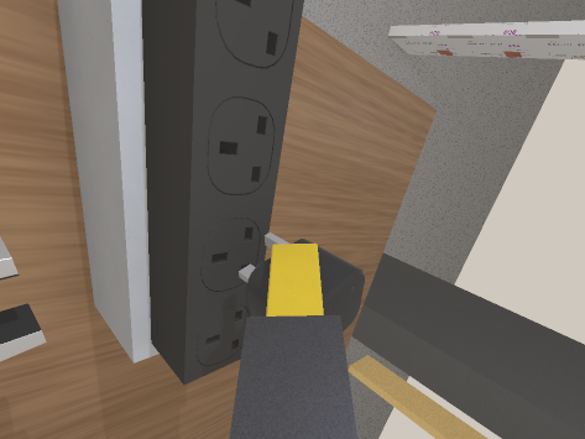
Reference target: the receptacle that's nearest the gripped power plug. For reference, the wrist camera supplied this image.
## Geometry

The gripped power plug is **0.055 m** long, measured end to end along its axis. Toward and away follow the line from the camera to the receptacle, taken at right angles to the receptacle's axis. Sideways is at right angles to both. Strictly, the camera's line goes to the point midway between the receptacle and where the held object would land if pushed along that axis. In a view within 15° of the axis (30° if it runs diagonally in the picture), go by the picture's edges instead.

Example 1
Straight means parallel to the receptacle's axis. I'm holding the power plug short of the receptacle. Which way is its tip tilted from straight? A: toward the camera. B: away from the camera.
A
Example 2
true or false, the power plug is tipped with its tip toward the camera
true
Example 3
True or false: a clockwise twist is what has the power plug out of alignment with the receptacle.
False
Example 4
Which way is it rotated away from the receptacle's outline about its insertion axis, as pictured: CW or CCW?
CCW
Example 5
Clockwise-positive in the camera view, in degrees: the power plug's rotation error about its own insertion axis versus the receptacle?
-19°
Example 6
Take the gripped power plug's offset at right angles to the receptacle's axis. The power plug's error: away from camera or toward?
Away from the camera.
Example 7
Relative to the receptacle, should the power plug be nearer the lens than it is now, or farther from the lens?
Nearer
